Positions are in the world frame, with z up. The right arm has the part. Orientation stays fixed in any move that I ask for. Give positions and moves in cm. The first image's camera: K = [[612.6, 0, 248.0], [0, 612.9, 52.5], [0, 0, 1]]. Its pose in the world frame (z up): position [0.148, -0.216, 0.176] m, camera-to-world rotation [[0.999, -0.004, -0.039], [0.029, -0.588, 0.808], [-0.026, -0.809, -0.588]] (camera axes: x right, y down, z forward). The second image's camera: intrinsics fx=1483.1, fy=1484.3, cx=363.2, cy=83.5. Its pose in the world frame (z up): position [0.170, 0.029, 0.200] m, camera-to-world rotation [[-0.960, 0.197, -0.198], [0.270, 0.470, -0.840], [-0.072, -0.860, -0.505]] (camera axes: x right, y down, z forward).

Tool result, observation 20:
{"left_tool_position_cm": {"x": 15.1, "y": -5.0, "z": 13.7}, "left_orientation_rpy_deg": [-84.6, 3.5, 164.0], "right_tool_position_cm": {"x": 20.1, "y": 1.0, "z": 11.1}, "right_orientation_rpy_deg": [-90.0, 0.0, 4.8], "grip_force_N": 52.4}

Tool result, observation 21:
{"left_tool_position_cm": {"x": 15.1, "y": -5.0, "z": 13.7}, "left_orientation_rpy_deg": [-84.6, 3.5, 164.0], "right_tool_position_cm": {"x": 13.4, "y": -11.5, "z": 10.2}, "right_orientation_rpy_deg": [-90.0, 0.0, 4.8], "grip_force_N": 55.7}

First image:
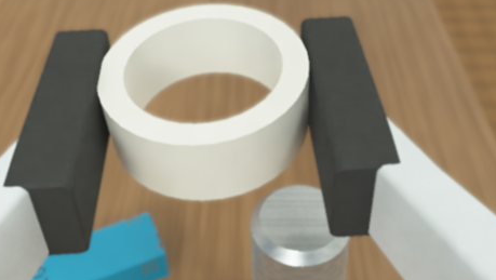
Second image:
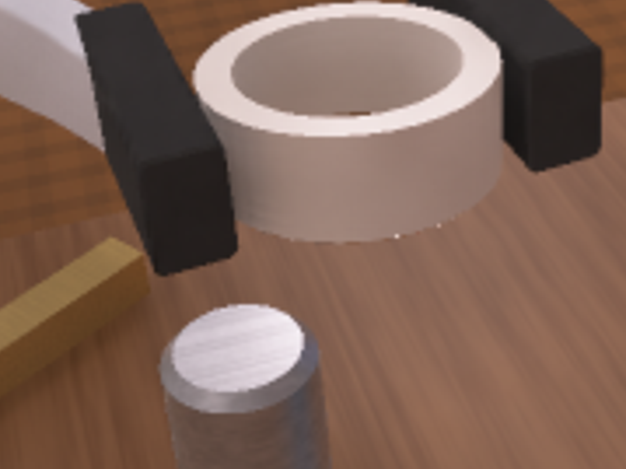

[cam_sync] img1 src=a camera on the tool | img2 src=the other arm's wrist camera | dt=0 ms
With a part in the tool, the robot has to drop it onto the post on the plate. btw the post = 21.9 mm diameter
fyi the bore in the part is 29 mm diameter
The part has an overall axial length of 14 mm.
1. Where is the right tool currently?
{"x": 13.4, "y": -11.5, "z": 10.2}
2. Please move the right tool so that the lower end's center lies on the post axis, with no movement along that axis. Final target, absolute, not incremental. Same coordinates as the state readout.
{"x": 15.2, "y": -11.7, "z": 10.2}
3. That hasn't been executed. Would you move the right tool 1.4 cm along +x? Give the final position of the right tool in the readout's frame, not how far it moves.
{"x": 14.8, "y": -11.5, "z": 10.2}
